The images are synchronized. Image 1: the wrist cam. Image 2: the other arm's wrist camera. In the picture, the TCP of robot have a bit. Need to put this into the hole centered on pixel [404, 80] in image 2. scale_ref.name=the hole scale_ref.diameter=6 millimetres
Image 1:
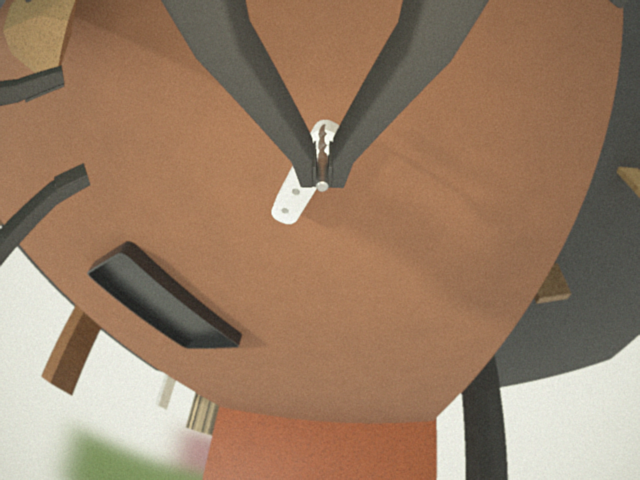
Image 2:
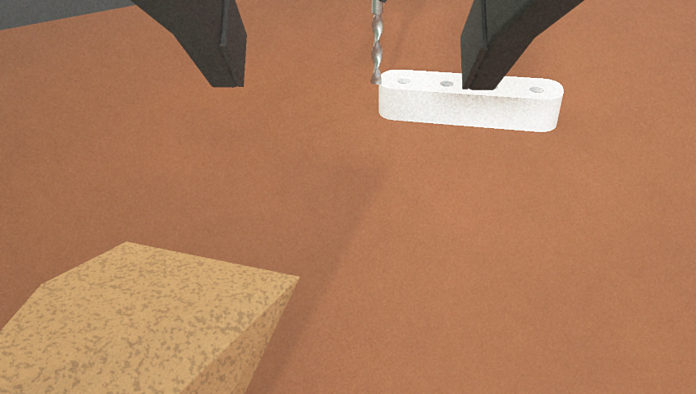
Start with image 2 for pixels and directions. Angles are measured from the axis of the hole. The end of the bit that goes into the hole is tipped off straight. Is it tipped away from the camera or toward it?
toward

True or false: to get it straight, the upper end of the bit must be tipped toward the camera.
True

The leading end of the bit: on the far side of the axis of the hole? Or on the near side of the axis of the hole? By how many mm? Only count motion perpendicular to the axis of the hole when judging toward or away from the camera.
Near side, 3.4 mm
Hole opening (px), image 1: [321, 147]
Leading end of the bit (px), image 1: [322, 127]
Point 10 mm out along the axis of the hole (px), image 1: [320, 154]
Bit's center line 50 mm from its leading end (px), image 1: [322, 176]
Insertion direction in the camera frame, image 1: [0.11, -0.70, 0.70]
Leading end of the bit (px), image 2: [376, 83]
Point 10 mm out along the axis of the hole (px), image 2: [404, 60]
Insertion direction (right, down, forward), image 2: [0.04, 0.78, 0.62]
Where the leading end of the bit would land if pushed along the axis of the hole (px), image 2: [376, 84]
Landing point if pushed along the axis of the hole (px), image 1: [322, 127]

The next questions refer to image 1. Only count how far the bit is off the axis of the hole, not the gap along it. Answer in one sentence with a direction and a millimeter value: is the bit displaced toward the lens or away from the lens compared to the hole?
It is displaced 13.2 mm toward the lens.

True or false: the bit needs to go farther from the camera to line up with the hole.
True
